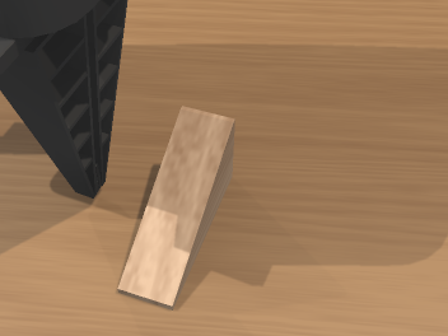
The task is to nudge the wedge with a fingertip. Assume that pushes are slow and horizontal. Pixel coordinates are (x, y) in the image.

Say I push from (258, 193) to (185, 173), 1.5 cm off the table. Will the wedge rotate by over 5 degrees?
Yes
